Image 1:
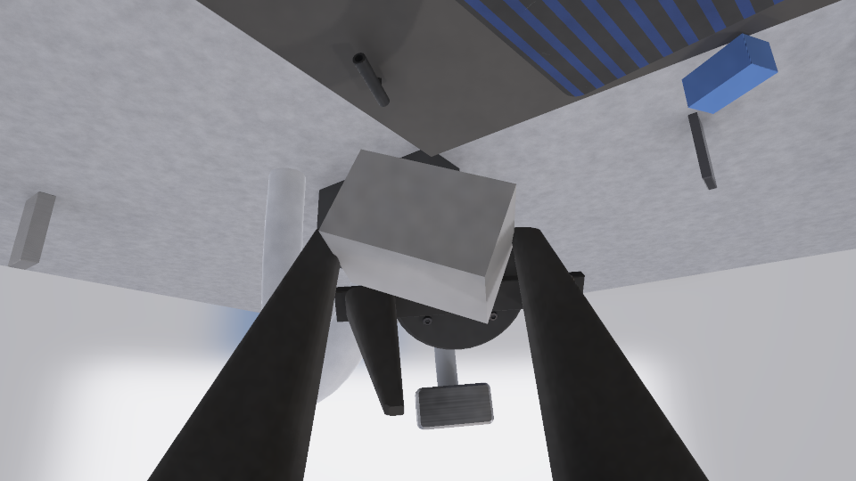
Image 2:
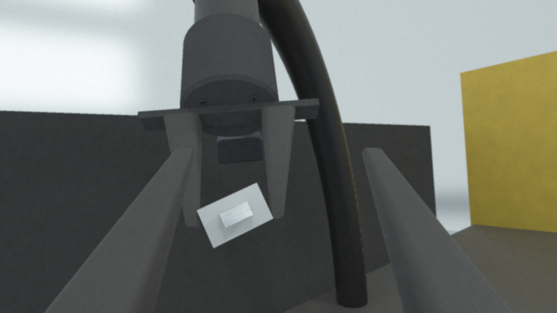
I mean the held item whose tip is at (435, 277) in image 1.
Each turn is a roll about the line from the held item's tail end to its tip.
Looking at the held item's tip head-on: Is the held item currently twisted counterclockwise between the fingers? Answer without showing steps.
Yes
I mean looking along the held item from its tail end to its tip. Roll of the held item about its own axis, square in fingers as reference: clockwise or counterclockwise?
Clockwise
